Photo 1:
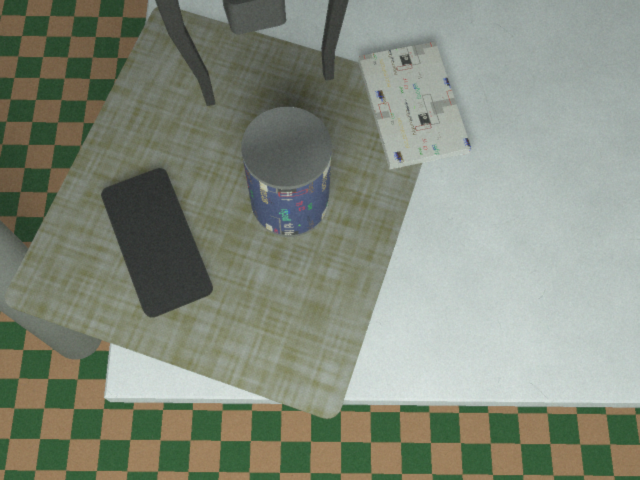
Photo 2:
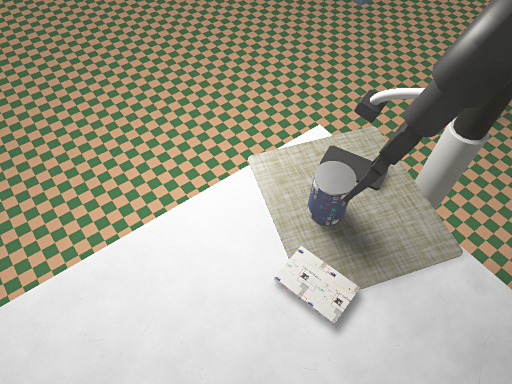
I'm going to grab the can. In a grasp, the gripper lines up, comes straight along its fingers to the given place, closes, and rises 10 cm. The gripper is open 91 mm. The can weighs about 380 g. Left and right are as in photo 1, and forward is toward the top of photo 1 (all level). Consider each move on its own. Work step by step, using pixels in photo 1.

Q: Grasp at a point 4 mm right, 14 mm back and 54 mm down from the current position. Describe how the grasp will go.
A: Open fingertips: (225, 147) and (327, 125)
Their height above the table: 77 mm
Way in: clear.
The fingers overlap it by 34 mm from their tips.
They meet a corner or a slope.
That's too steep for friction to hold.
Answer: It slips out as the fingers close.

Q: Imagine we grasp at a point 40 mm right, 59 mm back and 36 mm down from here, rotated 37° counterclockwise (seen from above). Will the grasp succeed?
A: Open fingertips: (283, 213) and (352, 136)
Their height above the table: 95 mm
Way in: clear.
The fingers overlap it by 17 mm from their tips.
They meet a corner or a slope.
That's too steep for friction to hold.
Answer: No.
